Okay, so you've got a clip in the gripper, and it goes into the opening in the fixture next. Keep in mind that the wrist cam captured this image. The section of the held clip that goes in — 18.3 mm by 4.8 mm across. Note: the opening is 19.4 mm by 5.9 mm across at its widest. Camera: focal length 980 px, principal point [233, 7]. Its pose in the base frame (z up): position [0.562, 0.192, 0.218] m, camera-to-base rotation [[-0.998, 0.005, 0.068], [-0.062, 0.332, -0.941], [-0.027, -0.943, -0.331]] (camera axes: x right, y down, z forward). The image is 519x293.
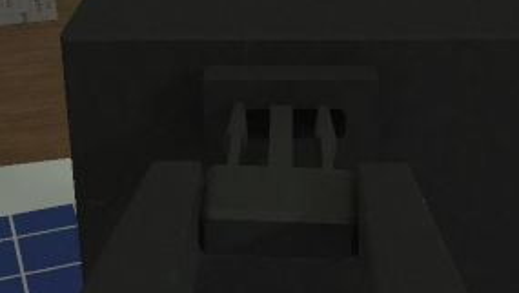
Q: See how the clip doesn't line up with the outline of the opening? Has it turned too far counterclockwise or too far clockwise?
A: clockwise
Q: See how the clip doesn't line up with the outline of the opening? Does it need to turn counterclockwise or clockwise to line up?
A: counterclockwise
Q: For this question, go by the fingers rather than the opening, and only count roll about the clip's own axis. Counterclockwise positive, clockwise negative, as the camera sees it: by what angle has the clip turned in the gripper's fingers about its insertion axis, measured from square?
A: -2°
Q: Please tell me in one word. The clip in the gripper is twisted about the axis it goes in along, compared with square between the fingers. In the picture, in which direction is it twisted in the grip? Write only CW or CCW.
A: CW
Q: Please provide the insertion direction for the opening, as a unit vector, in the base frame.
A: [0.00, -1.00, 0.00]
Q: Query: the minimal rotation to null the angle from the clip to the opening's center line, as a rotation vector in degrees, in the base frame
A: [0, 0, 0]
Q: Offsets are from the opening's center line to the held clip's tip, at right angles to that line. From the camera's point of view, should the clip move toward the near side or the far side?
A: Toward the far side.
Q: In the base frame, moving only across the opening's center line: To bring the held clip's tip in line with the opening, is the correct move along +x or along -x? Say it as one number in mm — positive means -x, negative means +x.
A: 1.6
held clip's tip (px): [281, 116]
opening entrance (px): [290, 124]
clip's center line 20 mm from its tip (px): [279, 172]
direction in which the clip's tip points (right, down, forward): [0.06, -0.33, 0.94]
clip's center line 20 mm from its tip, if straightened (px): [279, 172]
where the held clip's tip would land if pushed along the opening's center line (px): [281, 114]
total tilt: 0°
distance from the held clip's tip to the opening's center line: 2.5 mm
